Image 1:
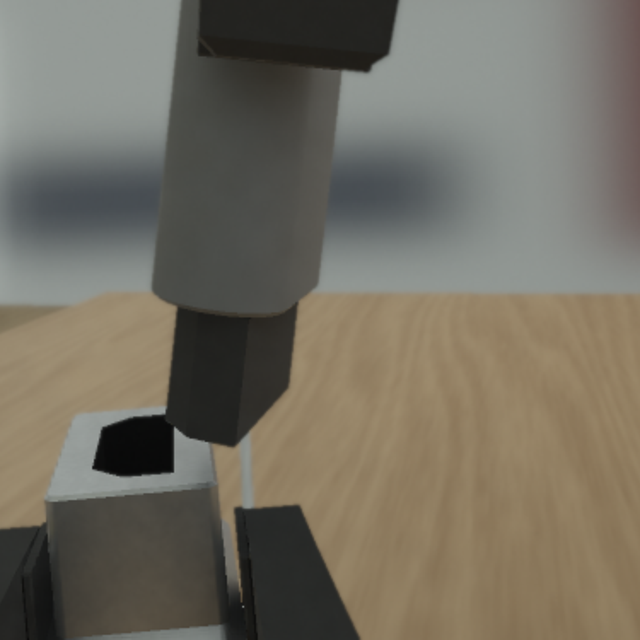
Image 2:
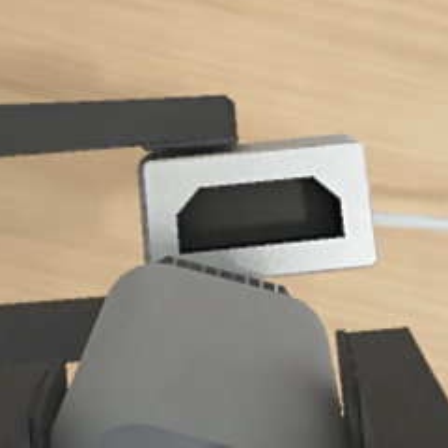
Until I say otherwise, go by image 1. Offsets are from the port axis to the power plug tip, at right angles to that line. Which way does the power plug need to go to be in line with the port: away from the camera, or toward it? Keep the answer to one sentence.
It needs to go away from the camera.
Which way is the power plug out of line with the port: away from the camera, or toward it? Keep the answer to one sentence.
It is out of line toward the camera.
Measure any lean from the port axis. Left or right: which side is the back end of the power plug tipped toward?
Right
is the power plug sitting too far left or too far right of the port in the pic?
too far right
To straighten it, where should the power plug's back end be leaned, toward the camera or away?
It should be leaned away from the camera.
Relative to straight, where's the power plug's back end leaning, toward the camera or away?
It's leaning toward the camera.
